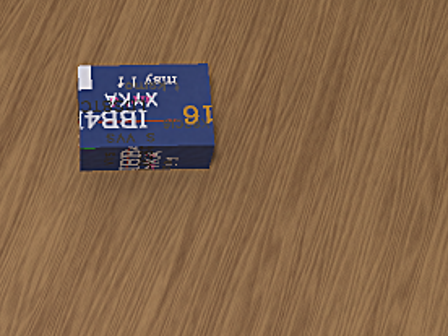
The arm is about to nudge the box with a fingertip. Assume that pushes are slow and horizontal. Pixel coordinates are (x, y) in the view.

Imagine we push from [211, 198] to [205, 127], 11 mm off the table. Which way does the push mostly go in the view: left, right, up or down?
up

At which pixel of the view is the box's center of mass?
[143, 117]

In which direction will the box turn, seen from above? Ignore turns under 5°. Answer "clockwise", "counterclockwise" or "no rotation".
counterclockwise
